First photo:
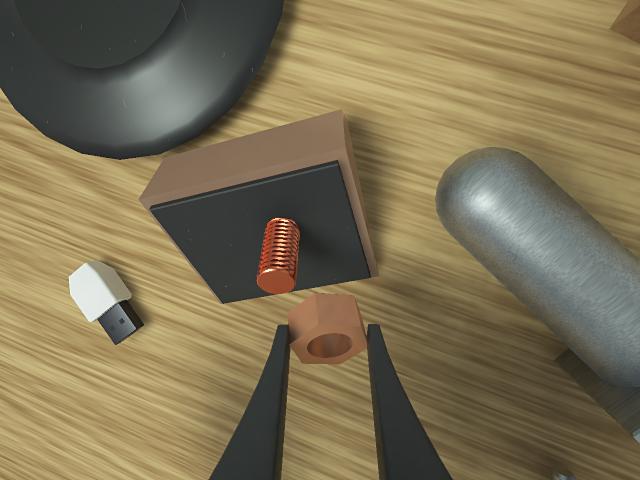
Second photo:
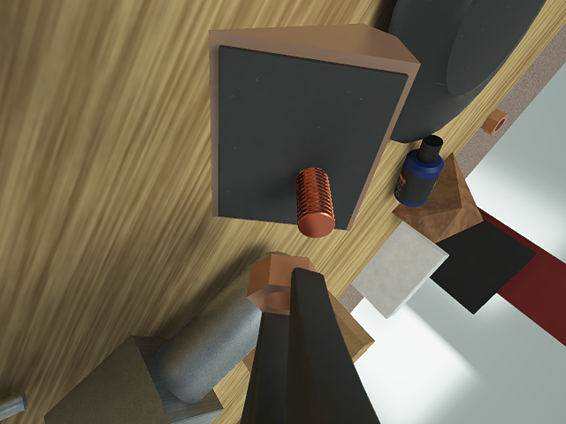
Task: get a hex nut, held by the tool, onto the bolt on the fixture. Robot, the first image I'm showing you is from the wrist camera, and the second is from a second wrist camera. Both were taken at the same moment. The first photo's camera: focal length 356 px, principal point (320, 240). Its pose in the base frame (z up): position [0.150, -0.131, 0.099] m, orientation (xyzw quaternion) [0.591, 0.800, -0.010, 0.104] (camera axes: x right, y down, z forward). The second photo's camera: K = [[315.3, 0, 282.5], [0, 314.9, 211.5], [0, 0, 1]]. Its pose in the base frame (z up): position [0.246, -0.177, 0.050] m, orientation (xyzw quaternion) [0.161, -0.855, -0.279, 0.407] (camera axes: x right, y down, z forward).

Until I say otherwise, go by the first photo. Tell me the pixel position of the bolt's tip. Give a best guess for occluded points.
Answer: (276, 282)

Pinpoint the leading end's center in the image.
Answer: (325, 314)

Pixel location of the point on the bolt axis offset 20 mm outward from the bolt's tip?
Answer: (266, 357)

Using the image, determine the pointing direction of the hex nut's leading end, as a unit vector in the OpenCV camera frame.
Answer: [-0.11, -0.68, 0.72]

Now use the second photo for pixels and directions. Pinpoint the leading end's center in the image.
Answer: (285, 271)

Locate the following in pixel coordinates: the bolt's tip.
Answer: (316, 226)

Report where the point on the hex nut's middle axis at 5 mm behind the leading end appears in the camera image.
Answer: (284, 288)

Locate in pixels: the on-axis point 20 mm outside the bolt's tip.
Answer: (322, 294)

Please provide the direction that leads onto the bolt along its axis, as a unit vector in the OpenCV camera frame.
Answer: [0.01, -0.69, 0.73]

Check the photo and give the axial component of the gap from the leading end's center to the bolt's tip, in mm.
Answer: 6.9

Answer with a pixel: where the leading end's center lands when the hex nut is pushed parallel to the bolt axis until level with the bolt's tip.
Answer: (285, 250)

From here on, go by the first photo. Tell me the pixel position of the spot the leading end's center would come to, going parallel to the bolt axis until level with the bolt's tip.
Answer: (325, 291)

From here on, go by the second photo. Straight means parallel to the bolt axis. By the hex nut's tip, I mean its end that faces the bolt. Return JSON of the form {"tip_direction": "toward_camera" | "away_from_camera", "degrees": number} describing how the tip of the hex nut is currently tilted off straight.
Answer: {"tip_direction": "toward_camera", "degrees": 6}

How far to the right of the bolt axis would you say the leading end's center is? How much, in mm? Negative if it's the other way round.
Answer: -8.5

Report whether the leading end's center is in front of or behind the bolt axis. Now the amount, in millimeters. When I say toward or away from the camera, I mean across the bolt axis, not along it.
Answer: 9.3 mm behind

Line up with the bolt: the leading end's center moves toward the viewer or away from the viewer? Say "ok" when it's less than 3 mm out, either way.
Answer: Toward

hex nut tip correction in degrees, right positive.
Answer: -3
